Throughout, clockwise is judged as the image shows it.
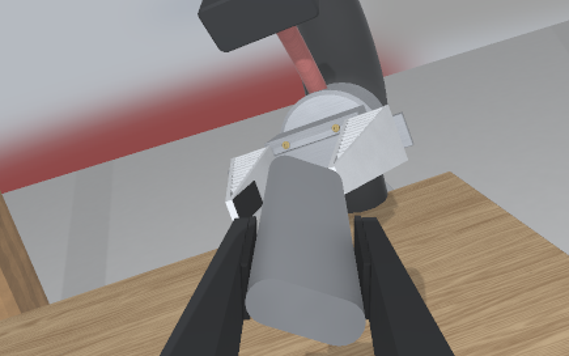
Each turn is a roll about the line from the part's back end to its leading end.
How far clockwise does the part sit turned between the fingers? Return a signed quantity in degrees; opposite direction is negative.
19
